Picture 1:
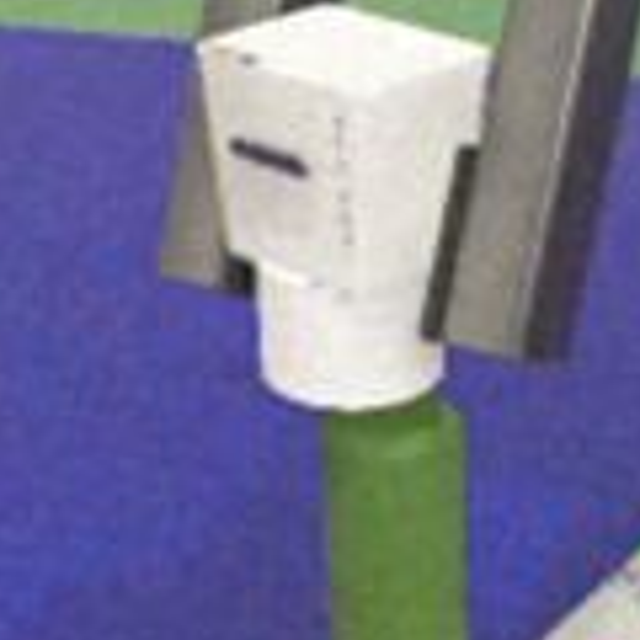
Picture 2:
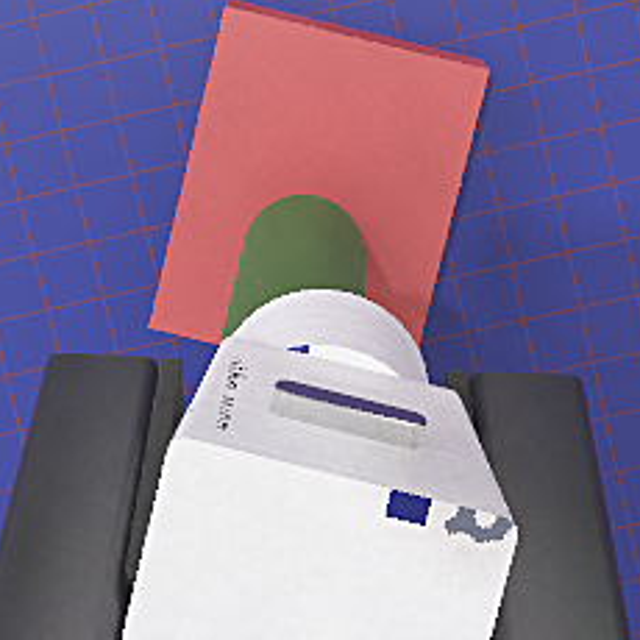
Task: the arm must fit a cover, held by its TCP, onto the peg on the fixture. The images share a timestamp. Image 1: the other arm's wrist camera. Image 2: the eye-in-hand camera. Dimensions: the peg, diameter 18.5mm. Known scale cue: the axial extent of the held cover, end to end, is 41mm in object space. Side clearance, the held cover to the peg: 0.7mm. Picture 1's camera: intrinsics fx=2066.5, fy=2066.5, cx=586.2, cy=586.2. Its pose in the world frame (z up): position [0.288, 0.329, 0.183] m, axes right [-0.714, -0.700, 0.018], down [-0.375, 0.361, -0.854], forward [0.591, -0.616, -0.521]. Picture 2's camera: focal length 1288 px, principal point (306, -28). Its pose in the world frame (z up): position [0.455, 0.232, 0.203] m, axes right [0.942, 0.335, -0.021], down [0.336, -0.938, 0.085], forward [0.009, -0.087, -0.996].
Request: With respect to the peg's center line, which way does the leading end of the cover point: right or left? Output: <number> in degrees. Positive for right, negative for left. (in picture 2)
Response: 1
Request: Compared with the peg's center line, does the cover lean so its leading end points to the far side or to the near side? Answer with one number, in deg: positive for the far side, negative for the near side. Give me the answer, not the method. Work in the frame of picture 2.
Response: 0
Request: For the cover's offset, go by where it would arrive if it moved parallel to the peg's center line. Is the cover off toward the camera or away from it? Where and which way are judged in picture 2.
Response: toward
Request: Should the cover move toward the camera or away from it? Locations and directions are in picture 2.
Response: away
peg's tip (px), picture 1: (390, 410)
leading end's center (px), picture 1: (353, 368)
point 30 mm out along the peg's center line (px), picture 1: (382, 187)
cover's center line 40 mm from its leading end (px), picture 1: (343, 57)
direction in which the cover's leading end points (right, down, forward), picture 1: [-0.03, 0.85, 0.52]
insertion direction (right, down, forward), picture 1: [-0.02, 0.85, 0.52]
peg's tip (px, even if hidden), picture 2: (292, 394)
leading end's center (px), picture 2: (322, 392)
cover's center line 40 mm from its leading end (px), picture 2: (310, 610)
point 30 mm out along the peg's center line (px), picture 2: (281, 534)
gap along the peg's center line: 6.4 mm
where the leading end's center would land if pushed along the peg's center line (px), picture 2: (322, 368)
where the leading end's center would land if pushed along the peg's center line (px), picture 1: (355, 414)
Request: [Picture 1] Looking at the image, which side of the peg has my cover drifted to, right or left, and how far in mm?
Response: Left, 4.5 mm
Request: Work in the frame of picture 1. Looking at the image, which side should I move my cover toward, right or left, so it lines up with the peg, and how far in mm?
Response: Right, 4.5 mm
